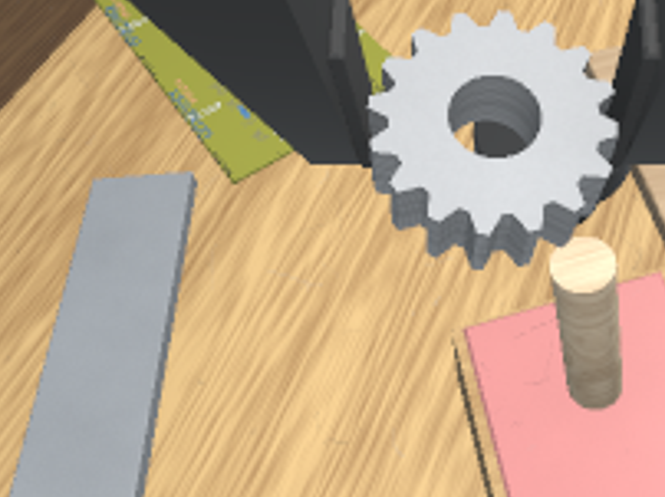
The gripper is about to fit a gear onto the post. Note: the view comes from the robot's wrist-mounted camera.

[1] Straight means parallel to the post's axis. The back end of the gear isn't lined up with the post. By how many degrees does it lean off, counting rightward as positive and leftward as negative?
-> +10°
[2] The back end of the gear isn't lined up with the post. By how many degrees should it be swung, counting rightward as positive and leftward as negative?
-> -10°
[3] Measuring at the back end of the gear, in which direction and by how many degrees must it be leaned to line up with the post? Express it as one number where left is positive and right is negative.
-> +10°
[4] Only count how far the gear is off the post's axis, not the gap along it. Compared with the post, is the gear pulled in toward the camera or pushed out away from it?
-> Pulled in
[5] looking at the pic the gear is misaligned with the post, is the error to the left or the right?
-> to the left
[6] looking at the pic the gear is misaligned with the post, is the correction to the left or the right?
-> to the right
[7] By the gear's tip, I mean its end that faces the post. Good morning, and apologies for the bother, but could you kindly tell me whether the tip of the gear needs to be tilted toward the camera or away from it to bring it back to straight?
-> Toward
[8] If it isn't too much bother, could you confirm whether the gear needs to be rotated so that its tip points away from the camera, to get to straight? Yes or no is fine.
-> No
